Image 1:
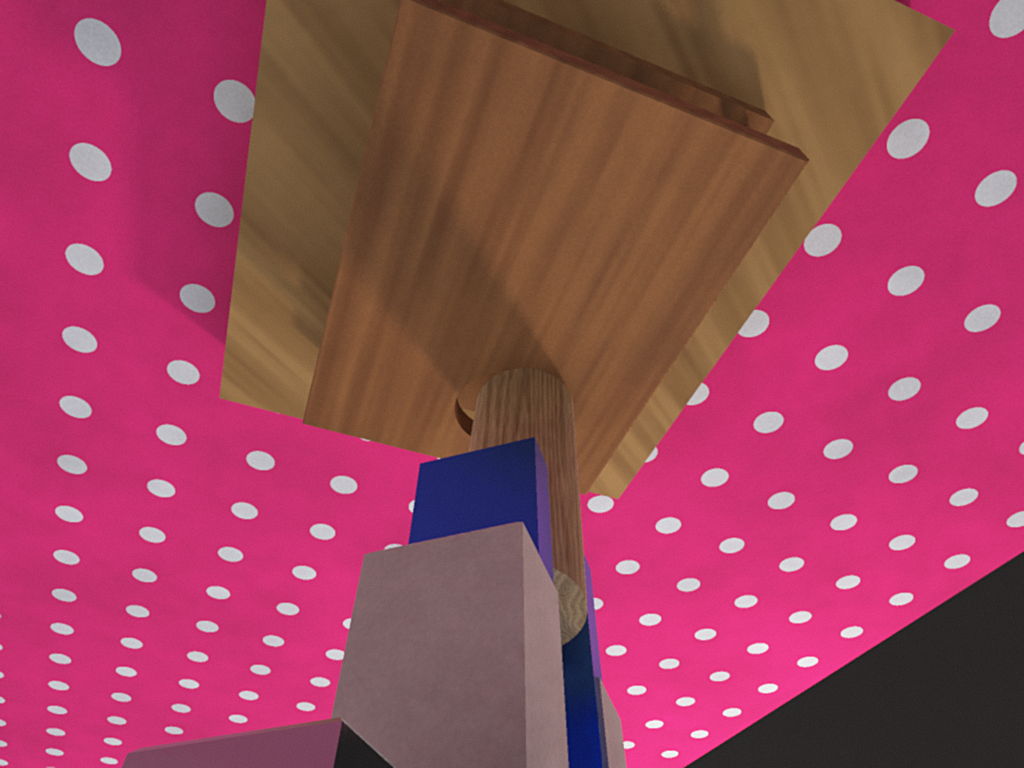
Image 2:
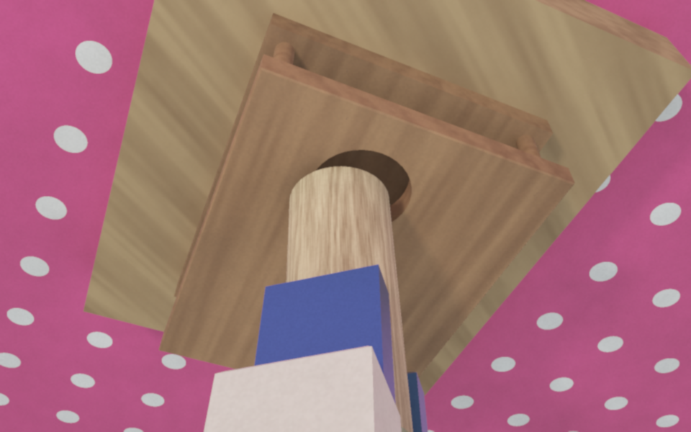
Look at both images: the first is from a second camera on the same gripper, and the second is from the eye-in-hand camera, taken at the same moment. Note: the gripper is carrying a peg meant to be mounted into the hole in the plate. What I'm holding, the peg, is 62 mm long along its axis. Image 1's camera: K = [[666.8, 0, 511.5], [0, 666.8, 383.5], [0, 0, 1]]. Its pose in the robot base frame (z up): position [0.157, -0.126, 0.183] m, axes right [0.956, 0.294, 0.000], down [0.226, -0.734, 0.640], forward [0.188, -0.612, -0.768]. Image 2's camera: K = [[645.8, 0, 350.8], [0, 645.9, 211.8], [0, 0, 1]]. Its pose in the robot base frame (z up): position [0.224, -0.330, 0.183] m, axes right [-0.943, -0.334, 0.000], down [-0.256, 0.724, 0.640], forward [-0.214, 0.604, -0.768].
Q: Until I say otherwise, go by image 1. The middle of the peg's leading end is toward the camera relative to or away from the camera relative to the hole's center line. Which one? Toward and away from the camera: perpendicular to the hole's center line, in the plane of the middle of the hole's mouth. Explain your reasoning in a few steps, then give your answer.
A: Image 1: tip at [524, 410], hole at [504, 410]
Image 2: tip at [339, 202], hole at [360, 192]
Let g be the gap along the axis, d the offset away from image 1's camera, and s the offset to the right in image 1
s ≈ 5.2 mm
In image 1 it looks -0.2 mm out along the axis: 0.67 g + 0.74 d - 0.02 s = -0.2
In image 2 it looks 2.4 mm out along the axis: 0.62 g - 0.79 d - 0.05 s = 2.4
Solving: g = 1.9 mm, d = -1.9 mm
Answer: Toward
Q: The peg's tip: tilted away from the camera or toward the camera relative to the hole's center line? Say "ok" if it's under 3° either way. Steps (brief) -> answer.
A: If it were straight, the peg would be seen about 42° from end-on
It's seen about 34° from end-on
Its rear end leans 42 - 34 = 8° toward the camera, so its tip points away from the camera
Answer: Away
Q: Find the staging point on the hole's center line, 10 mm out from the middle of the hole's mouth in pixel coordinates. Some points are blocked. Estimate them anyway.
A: [504, 438]
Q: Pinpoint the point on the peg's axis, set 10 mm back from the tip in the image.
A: [523, 433]
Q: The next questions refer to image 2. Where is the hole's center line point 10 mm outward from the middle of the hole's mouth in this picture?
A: [360, 218]
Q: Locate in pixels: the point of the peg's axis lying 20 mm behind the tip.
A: [341, 266]
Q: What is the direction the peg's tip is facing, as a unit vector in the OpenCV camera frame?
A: [-0.03, -0.74, 0.67]
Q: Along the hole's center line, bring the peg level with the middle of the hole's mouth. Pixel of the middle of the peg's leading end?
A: [339, 197]
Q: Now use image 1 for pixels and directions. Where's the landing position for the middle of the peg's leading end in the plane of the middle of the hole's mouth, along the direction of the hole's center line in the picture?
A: [524, 405]
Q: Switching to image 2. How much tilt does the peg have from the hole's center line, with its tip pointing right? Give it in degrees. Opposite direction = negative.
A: -2
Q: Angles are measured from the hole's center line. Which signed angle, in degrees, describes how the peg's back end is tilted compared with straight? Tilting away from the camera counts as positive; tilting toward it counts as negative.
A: +8°
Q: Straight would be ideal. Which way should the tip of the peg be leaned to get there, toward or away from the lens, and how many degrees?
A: Away from the lens, 8°
